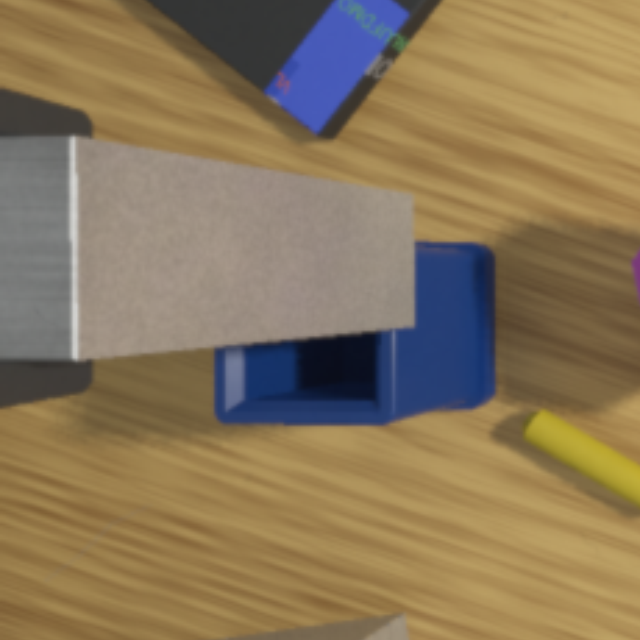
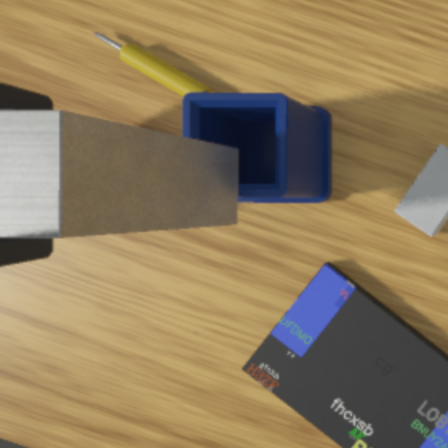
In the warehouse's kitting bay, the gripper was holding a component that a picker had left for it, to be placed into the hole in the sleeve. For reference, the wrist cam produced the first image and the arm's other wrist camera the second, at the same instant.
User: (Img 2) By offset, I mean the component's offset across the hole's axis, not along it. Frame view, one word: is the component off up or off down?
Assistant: down
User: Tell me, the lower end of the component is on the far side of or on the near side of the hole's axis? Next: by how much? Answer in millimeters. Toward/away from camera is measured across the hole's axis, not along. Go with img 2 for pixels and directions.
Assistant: Far side, 8.3 mm
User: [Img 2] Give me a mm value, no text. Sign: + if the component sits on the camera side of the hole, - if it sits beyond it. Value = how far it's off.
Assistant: -8.3
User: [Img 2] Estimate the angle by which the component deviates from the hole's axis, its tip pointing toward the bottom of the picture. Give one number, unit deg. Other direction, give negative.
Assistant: 0.5
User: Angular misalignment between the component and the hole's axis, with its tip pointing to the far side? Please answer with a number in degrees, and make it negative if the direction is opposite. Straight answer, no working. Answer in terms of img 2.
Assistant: 0.7
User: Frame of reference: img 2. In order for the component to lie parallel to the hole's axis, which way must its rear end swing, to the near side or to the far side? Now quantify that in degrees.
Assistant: Far side, 0.7°
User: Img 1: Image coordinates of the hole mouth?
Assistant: (303, 334)
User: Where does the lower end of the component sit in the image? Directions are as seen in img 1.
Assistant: (349, 260)
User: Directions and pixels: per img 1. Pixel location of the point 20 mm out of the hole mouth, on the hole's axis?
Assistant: (228, 340)
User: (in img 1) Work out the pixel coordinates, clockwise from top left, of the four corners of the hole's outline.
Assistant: (236, 266), (370, 267), (369, 401), (236, 401)
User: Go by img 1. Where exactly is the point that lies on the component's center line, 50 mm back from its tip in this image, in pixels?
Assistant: (130, 253)
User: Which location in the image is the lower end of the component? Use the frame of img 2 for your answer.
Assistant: (200, 186)
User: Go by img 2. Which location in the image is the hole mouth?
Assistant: (234, 144)
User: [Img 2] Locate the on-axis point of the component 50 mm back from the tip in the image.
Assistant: (83, 179)
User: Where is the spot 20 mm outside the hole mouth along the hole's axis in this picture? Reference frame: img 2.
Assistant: (200, 137)
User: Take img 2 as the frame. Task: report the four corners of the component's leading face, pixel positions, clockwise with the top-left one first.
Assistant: (162, 148), (238, 149), (238, 224), (161, 224)
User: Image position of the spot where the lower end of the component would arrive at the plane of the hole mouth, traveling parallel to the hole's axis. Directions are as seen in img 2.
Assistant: (203, 186)
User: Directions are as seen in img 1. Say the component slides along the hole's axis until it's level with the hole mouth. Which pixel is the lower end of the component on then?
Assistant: (355, 260)
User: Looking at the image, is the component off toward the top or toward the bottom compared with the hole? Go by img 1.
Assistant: It's off toward the top of the image.
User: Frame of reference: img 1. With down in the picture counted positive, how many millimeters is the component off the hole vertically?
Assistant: -13.7 mm
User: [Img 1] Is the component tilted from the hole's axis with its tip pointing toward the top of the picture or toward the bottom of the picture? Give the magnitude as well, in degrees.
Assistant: Up, 0.4°
